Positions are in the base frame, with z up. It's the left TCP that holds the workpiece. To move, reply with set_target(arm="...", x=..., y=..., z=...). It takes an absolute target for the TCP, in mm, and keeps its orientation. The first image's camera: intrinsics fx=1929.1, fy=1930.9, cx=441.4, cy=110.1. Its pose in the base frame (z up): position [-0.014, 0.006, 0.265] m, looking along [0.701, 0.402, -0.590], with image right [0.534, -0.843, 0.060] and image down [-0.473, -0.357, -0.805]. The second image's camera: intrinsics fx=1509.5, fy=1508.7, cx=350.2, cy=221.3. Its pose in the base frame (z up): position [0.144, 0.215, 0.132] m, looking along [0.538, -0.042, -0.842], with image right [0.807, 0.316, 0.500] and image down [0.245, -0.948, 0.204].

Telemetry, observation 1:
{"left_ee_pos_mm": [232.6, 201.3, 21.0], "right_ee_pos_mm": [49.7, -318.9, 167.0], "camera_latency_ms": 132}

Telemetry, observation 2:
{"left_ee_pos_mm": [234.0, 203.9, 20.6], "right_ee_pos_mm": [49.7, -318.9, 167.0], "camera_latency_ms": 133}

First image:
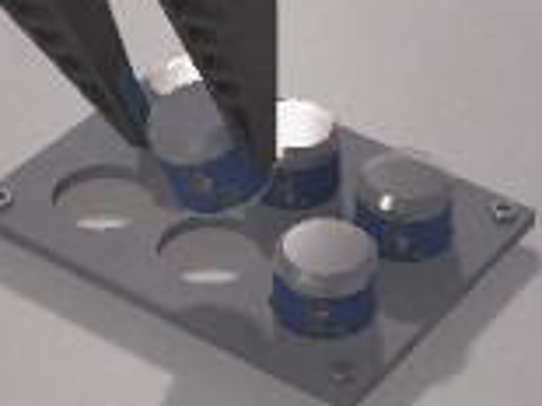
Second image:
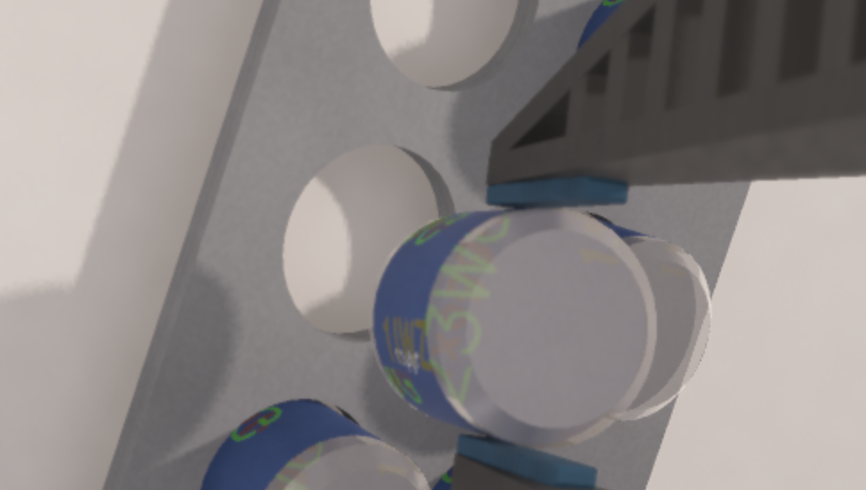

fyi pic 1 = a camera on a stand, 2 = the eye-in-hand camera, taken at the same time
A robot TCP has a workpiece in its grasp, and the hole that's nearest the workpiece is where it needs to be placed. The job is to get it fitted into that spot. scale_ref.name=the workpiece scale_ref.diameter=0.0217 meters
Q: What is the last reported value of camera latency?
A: 133 ms
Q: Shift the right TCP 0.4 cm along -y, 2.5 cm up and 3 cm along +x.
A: set_target(arm="right", x=79.7, y=-322.9, z=192.0)
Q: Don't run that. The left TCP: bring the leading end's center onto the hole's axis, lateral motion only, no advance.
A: set_target(arm="left", x=232.6, y=207.4, z=20.6)
